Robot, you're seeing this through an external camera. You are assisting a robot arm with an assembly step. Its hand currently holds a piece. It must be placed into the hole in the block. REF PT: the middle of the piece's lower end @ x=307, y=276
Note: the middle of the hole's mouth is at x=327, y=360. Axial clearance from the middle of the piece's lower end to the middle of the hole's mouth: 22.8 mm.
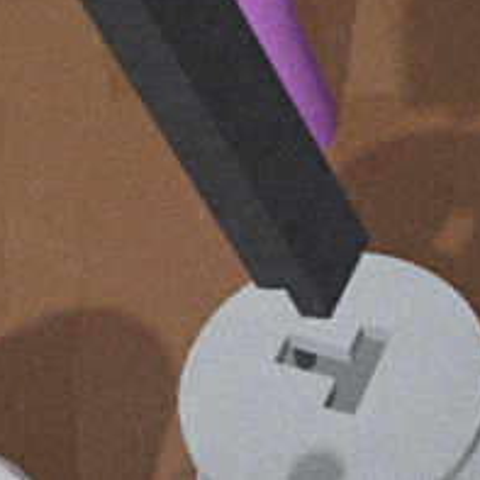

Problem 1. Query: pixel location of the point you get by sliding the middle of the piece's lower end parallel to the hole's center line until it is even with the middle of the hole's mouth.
x=318, y=337
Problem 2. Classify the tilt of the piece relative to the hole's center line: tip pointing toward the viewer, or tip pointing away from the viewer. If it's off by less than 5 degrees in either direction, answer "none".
toward
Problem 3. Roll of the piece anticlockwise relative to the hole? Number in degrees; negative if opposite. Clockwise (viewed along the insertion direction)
1
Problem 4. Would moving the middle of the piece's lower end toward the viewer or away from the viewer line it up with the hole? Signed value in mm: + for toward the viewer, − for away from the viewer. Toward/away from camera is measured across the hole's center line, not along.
6
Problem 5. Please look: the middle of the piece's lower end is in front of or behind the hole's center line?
behind
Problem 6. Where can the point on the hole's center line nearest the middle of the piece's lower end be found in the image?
x=316, y=299
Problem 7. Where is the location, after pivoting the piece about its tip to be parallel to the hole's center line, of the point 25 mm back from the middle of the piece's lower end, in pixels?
x=294, y=204
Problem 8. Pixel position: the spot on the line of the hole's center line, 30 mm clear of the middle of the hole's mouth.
x=313, y=279
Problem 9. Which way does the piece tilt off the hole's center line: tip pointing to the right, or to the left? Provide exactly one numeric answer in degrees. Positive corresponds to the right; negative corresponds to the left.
15
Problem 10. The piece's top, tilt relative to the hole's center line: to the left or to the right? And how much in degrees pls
15 degrees left
